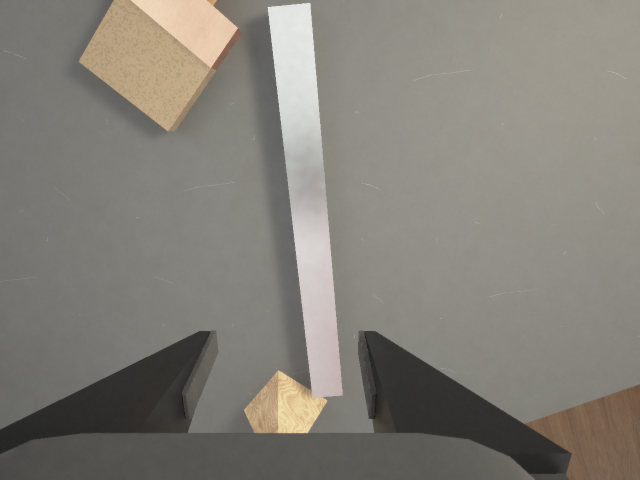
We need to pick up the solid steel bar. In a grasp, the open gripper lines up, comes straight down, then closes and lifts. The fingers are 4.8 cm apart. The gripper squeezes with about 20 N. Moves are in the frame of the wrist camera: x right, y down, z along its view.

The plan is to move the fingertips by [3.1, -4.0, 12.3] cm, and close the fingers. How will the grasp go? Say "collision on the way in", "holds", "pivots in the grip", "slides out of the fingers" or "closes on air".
collision on the way in

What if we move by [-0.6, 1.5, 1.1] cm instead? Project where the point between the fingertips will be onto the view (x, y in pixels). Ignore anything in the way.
[274, 374]

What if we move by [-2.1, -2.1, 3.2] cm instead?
[245, 272]
